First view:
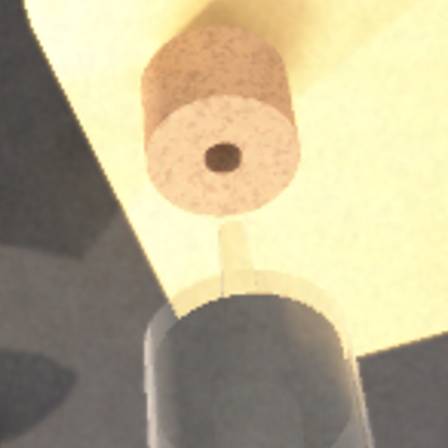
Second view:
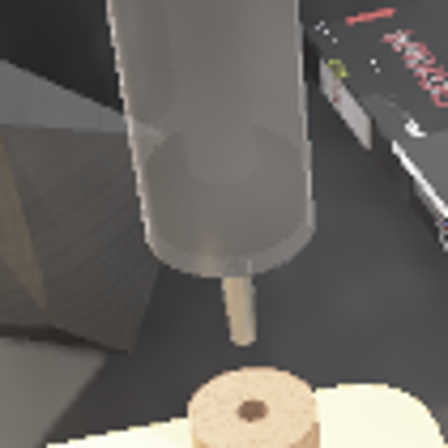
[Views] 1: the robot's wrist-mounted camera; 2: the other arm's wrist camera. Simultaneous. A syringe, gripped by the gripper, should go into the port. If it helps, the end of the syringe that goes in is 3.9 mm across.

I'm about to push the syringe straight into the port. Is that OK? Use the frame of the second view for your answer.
Yes. It's lined up and straight, so slide it straight in.
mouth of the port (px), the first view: x=223, y=158
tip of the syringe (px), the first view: x=232, y=232
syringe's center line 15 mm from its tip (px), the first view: x=246, y=338
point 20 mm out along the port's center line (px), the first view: x=239, y=288
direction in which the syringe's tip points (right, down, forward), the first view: [-0.02, -0.61, 0.79]
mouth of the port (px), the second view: x=252, y=410
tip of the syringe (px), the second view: x=243, y=336
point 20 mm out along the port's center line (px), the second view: x=237, y=282
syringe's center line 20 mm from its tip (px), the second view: x=226, y=195
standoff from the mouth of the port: 12 mm
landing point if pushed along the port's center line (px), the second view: x=252, y=410
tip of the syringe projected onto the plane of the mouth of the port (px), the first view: x=223, y=158
